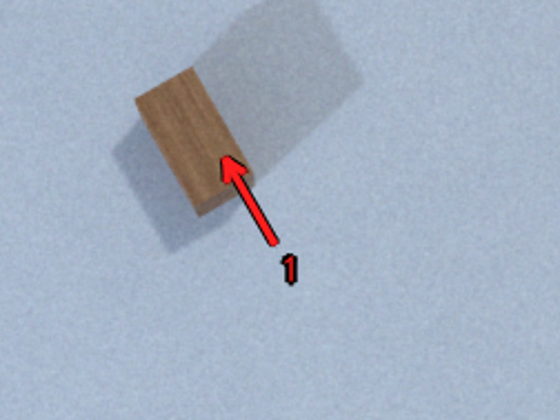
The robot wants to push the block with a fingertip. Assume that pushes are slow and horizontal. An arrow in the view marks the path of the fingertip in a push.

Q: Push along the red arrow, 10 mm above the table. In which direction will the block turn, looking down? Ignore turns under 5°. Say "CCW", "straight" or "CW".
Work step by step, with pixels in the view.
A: The push goes from (273, 242) to (226, 160).
In the view, it goes mostly up.
The center of mass is at (195, 144).
The push's line passes right of the center of mass.
Pushing up, right of the center of mass, turns it counterclockwise.
Answer: CCW
